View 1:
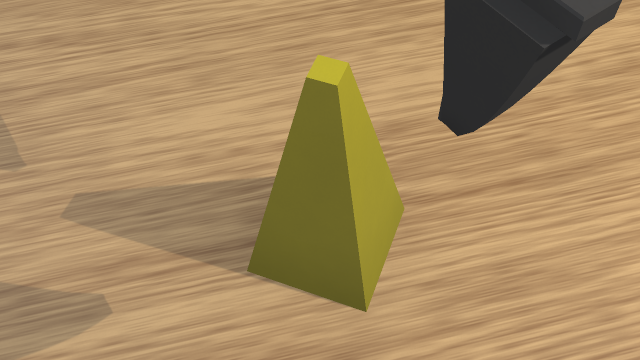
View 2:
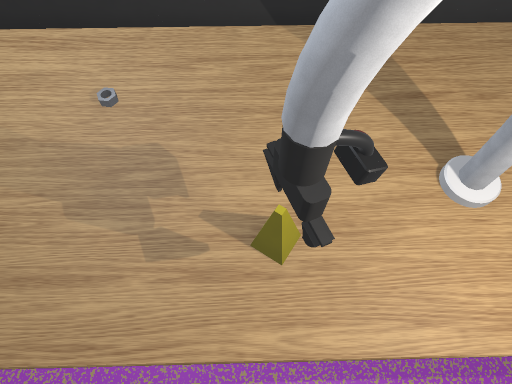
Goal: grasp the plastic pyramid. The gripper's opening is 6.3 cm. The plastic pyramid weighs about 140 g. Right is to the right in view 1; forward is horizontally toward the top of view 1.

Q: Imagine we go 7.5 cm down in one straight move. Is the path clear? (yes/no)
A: no
